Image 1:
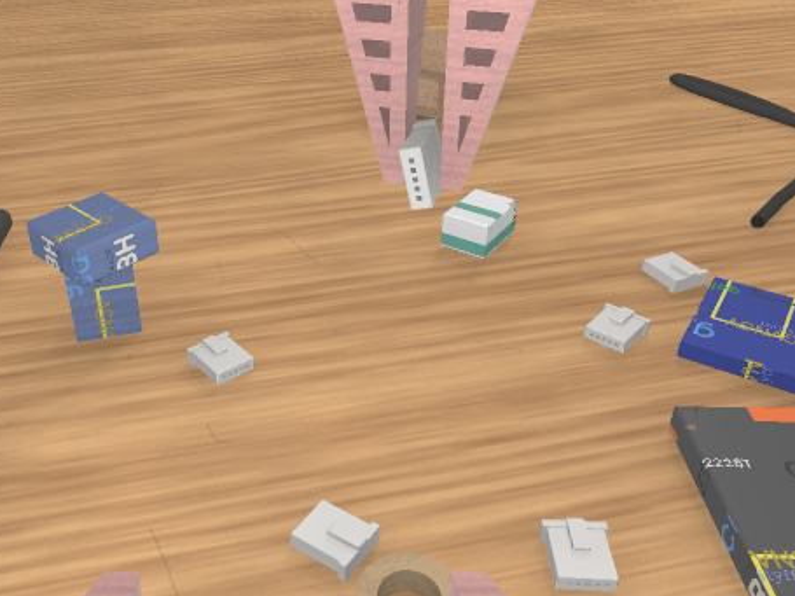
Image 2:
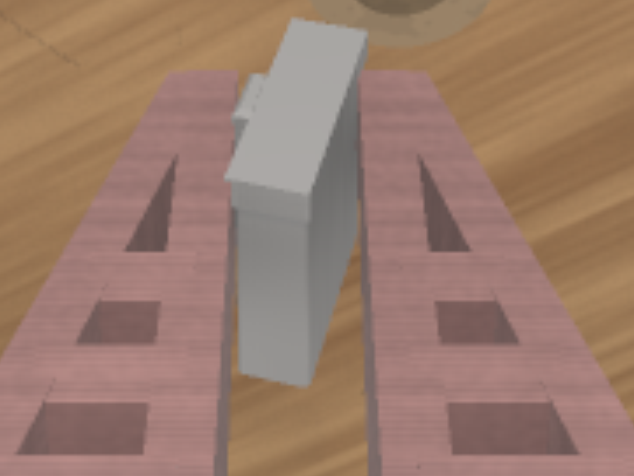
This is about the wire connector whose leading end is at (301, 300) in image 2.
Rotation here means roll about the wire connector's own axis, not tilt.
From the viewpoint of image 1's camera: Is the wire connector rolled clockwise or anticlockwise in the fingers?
Anticlockwise
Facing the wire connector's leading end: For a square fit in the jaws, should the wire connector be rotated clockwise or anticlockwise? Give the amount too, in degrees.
Clockwise, 15 degrees
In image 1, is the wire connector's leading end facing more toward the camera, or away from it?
Toward
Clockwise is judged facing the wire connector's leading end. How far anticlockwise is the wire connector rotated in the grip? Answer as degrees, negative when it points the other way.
15
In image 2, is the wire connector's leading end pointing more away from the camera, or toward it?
Away
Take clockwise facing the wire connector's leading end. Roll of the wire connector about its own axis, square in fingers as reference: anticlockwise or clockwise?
Anticlockwise
